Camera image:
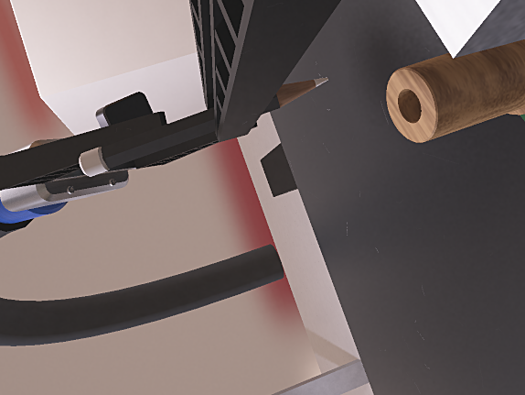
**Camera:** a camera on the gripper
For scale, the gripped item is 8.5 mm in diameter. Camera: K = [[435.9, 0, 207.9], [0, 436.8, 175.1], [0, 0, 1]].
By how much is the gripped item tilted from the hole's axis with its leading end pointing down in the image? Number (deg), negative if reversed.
-1.5
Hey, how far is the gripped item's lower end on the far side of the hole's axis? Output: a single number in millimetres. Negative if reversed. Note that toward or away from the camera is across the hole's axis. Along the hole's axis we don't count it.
15.4
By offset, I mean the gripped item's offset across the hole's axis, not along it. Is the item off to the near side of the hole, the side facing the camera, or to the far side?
far
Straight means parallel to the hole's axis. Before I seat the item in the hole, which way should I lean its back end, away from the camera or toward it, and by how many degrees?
Toward the camera, by 14.5 degrees.
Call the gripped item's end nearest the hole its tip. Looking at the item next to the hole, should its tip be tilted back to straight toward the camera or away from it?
Its tip should be tilted back away from the camera.
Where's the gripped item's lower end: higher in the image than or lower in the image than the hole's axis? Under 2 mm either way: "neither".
higher
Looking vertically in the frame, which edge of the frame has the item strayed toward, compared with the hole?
The top edge
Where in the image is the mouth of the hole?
[409, 106]
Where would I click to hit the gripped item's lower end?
[327, 78]
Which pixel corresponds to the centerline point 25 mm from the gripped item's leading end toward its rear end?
[252, 105]
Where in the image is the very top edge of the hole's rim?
[404, 89]
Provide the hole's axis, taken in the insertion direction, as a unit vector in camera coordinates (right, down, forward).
[0.94, -0.31, 0.13]
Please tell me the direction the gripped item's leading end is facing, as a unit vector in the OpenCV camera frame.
[0.94, -0.32, -0.12]
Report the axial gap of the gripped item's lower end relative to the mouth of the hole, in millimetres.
14.1
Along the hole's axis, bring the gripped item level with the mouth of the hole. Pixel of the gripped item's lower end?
[367, 66]
